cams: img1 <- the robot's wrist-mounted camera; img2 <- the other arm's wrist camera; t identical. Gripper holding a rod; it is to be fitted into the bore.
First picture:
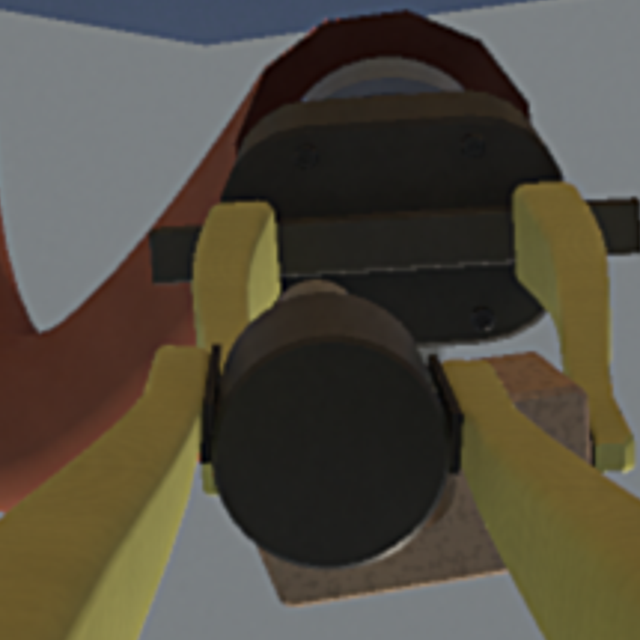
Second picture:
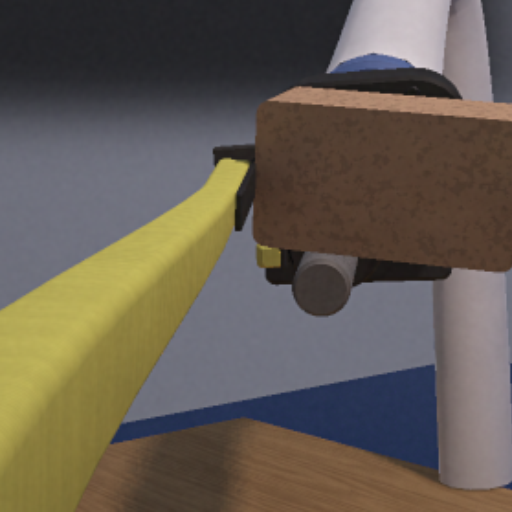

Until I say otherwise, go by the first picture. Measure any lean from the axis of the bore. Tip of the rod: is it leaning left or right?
Right.
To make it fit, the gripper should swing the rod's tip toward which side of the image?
Left
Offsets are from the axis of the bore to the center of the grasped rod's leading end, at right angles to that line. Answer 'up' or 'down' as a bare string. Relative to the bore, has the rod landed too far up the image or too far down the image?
up
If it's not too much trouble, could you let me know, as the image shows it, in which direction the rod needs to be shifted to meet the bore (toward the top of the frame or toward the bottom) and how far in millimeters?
Toward the bottom of the frame, 22.0 mm
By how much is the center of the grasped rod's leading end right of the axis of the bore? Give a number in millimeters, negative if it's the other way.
-12.6
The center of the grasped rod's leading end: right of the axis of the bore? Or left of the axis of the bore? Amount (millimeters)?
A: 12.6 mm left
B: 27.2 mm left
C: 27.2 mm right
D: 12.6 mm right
A
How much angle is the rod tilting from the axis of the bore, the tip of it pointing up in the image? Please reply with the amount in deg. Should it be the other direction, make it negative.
-3
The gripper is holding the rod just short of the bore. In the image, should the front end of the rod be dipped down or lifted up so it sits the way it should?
up
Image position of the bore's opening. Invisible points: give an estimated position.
[413, 488]
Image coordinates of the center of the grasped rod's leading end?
[315, 323]
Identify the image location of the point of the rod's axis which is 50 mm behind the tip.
[331, 452]
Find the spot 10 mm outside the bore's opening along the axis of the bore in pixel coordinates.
[436, 519]
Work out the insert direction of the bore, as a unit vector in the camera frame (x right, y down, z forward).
[-0.22, -0.13, 0.97]
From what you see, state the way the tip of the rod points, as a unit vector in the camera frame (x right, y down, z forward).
[-0.04, -0.08, 1.00]
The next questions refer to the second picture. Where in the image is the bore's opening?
[386, 170]
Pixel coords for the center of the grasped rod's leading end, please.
[321, 289]
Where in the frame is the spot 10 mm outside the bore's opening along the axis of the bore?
[398, 157]
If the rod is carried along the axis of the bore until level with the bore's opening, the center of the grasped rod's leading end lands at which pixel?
[316, 295]
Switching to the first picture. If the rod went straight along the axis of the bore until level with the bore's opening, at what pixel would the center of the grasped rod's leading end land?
[309, 316]
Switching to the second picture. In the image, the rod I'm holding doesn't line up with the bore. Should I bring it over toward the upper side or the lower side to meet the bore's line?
upper
